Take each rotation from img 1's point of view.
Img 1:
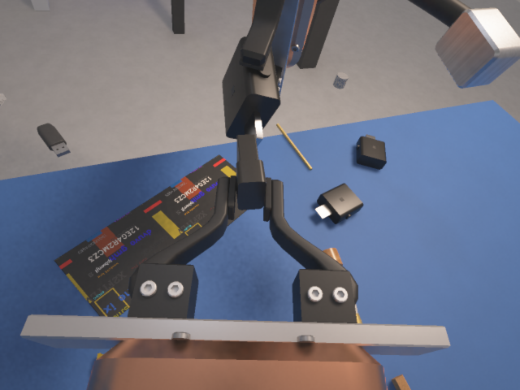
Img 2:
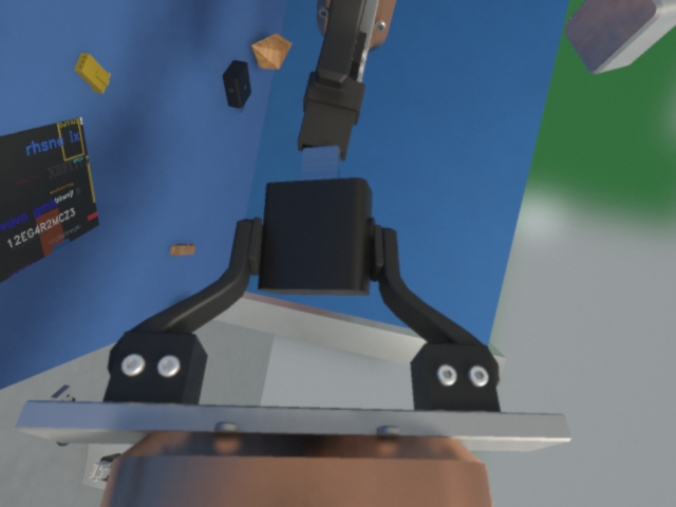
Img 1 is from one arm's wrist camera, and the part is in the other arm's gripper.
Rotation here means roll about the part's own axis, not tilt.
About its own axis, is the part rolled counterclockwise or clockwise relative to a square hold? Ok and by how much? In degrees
19° clockwise
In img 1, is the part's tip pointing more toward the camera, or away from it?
toward
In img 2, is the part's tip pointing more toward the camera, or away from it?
away
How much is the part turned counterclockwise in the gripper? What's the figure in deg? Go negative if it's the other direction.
-19
